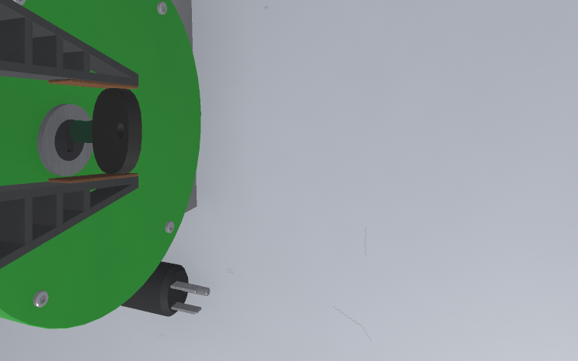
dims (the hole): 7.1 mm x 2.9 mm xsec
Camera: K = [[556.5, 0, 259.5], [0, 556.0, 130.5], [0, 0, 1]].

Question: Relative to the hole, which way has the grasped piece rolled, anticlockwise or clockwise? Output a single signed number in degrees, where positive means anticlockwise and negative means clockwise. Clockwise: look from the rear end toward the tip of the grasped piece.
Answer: -8.0

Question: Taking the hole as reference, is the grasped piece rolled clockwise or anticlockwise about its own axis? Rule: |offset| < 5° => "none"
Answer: Clockwise

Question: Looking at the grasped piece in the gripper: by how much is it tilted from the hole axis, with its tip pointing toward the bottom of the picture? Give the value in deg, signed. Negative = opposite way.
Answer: 1.4

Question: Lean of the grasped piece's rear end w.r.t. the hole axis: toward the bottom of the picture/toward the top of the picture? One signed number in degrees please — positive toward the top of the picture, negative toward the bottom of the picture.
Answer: 1.4

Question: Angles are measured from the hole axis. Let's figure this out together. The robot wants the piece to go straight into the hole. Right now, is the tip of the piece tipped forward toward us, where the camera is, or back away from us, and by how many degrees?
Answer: Back away from us, 27.0 degrees.

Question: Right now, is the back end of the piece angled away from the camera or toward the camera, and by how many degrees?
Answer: Toward the camera, 27.0 degrees

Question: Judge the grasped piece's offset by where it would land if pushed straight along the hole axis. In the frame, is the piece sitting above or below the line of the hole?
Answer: Above

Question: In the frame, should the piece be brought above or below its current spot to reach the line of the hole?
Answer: Below
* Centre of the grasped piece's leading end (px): [74, 131]
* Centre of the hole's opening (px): [70, 140]
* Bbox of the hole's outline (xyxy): [65, 127, 74, 152]
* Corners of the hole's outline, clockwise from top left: [65, 129], [72, 127], [74, 150], [67, 152]
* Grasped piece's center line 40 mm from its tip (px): [134, 131]
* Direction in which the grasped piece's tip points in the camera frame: [-0.63, 0.00, 0.77]
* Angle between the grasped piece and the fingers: 67.7°
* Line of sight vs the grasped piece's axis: 20.9°
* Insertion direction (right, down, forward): [-0.91, -0.06, 0.40]

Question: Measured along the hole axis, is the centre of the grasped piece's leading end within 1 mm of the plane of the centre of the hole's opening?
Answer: Yes
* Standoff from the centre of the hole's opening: 1 mm
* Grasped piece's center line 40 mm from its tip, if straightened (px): [186, 139]
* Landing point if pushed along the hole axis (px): [72, 130]
